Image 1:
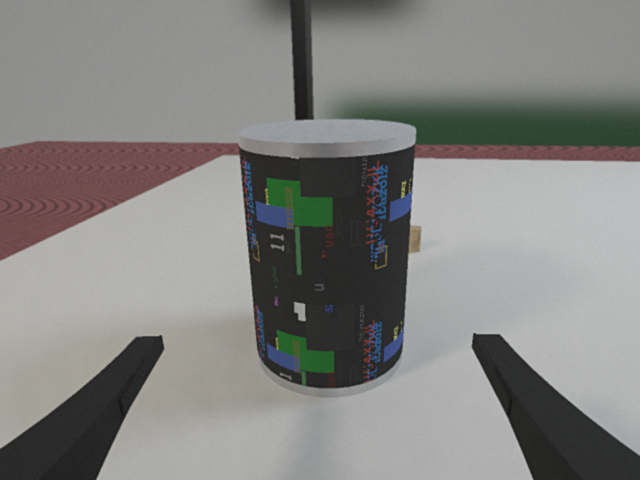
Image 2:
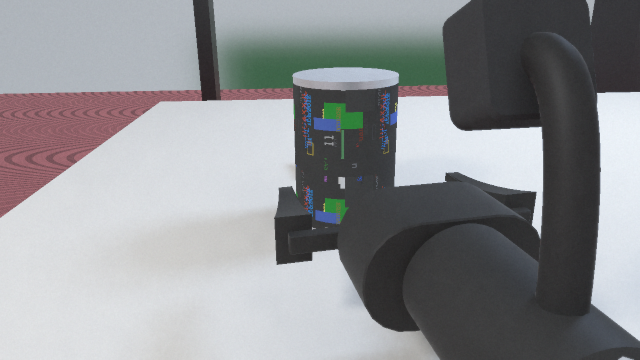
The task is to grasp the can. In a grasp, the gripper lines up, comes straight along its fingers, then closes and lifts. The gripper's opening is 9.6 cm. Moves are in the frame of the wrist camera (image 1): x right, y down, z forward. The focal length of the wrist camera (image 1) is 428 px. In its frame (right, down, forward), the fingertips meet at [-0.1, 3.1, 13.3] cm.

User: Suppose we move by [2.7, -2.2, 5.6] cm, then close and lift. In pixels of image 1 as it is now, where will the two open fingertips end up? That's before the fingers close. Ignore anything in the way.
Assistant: [269, 261] and [486, 259]

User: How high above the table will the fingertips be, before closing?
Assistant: 5.4 cm

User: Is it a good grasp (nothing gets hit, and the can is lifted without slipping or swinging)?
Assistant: No
